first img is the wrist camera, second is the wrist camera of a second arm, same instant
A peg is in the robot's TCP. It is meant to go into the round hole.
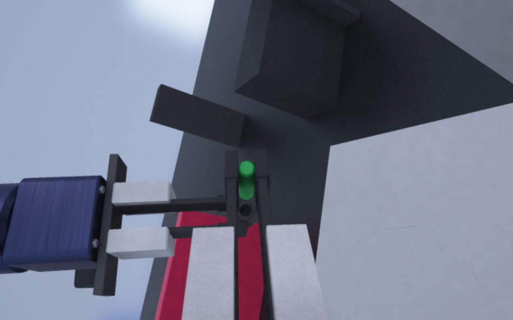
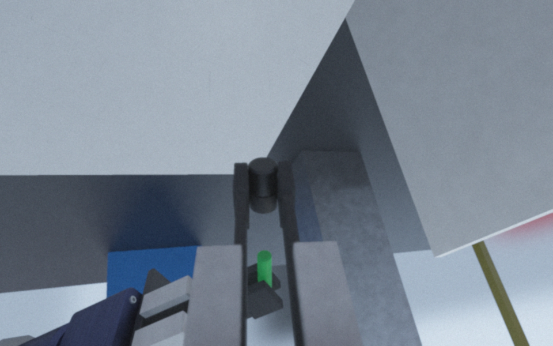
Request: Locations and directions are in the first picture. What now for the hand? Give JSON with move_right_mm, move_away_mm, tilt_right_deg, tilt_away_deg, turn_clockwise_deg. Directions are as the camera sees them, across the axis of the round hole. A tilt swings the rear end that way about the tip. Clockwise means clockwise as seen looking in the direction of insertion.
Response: {"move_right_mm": 0.0, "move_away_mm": 0.0, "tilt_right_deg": 0, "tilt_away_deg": 0, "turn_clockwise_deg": 0}
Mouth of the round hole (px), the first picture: [245, 210]
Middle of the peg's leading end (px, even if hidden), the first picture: [246, 193]
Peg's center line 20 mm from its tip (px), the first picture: [246, 181]
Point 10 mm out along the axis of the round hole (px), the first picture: [245, 205]
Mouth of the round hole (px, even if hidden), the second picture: [263, 205]
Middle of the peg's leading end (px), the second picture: [264, 254]
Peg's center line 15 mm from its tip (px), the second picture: [264, 272]
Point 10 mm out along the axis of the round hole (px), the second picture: [263, 220]
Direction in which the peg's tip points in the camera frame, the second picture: [0.01, -0.82, -0.57]
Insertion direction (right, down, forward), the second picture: [0.01, -0.82, -0.57]
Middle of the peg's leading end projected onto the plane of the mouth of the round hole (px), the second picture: [263, 205]
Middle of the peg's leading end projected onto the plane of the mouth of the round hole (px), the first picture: [245, 210]
